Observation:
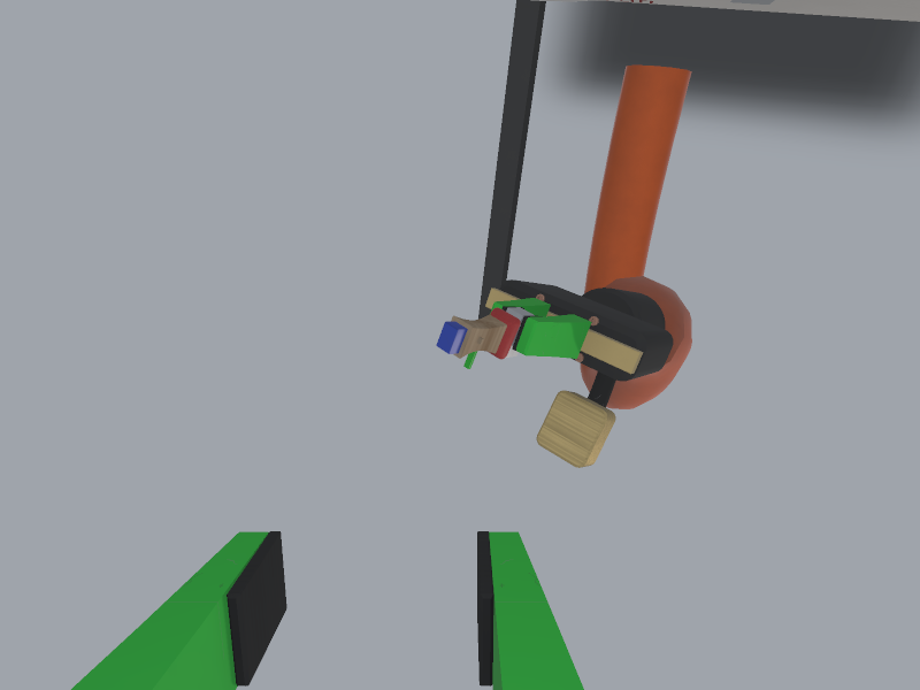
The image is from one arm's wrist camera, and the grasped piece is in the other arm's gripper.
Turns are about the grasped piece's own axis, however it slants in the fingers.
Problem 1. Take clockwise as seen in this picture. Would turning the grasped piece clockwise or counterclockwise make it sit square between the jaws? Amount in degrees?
Counterclockwise, 4°
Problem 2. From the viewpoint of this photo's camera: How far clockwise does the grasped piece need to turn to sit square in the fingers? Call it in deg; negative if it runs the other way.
-4
